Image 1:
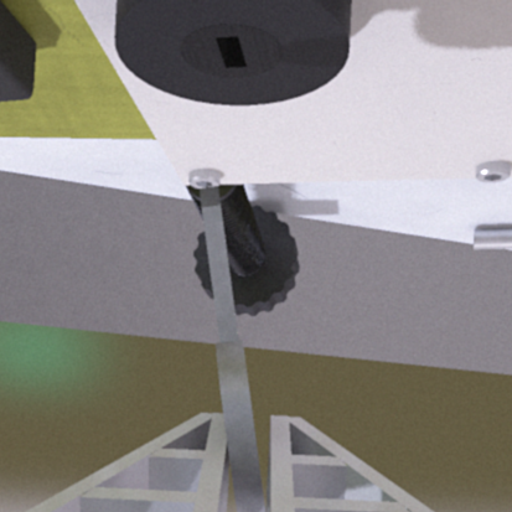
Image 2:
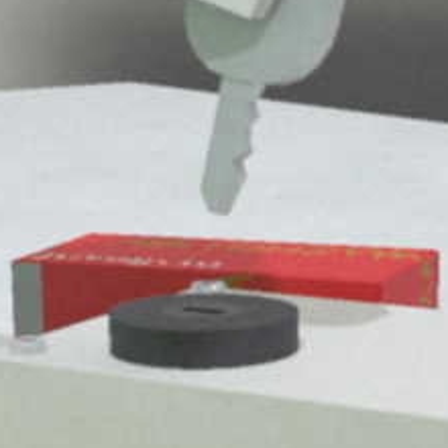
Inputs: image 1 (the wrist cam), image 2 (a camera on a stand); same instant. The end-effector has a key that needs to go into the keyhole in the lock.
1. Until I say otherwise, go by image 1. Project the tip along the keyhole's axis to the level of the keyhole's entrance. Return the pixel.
(214, 72)

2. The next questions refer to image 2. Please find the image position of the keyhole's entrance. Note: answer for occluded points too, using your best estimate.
(203, 310)

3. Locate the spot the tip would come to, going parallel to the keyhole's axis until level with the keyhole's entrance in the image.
(219, 317)

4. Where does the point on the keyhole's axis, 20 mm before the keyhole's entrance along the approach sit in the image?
(201, 181)

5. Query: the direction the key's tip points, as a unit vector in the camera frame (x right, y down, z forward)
[-0.19, 0.96, 0.20]

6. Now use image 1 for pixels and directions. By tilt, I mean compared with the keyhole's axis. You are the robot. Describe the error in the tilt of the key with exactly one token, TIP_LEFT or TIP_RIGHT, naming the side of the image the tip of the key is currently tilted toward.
TIP_LEFT

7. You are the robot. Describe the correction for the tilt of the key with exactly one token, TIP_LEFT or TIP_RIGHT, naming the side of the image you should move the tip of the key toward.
TIP_RIGHT

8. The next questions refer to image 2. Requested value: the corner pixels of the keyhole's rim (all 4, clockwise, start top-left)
(177, 310), (187, 307), (228, 311), (218, 314)

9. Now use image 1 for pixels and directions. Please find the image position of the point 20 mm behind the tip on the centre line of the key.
(229, 340)

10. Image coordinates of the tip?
(209, 188)

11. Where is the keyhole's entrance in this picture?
(231, 52)

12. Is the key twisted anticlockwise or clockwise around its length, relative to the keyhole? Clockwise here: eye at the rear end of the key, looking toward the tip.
Clockwise

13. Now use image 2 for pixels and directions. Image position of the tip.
(218, 214)

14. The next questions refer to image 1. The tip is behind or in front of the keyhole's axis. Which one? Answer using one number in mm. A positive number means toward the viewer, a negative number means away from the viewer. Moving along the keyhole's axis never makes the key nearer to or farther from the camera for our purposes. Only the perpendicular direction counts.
-5.4

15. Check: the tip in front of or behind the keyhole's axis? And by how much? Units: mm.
5.4 mm behind

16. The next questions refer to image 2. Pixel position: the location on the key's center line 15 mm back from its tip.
(238, 115)

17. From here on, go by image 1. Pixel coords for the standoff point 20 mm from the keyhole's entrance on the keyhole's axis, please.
(224, 207)

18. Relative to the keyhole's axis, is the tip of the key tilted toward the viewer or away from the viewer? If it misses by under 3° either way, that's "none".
Toward

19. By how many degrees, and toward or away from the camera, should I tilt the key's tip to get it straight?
7.3 degrees, away from the camera.

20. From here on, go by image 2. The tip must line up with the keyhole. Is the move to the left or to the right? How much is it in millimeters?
2.5 mm left

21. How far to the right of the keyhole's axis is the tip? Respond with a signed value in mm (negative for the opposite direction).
2.5
